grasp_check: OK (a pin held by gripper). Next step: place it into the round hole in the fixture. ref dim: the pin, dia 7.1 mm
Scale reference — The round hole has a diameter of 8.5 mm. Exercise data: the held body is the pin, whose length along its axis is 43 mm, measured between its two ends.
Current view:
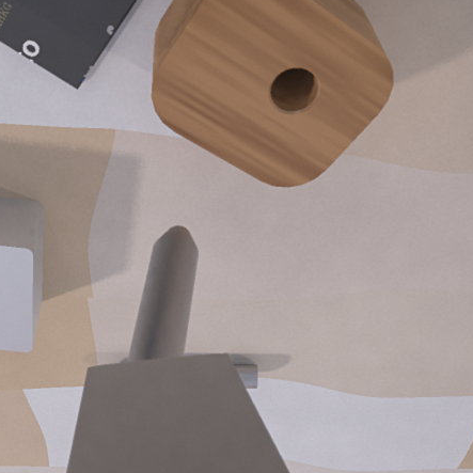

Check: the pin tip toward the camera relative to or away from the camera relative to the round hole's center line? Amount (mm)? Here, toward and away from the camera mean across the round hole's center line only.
5.2 mm away
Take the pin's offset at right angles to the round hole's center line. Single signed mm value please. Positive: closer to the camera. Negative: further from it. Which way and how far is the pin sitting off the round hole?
-5.2
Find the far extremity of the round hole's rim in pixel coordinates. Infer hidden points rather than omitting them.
(295, 112)
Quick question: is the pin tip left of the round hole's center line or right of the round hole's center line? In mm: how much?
22.1 mm left
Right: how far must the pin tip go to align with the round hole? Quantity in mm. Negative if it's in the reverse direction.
22.1
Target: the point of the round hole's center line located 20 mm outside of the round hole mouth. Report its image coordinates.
(310, 150)
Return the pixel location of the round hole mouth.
(294, 91)
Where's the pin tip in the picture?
(178, 234)
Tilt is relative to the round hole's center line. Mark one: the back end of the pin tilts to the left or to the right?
left
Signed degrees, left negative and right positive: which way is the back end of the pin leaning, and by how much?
-7°
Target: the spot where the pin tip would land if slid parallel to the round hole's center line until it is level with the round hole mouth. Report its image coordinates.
(178, 135)
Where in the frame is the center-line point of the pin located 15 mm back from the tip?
(166, 300)
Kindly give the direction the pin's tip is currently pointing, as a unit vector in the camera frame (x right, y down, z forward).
[0.13, -0.68, 0.72]
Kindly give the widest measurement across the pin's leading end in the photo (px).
24
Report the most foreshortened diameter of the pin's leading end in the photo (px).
18
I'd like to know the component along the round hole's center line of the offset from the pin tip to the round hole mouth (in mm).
30.4
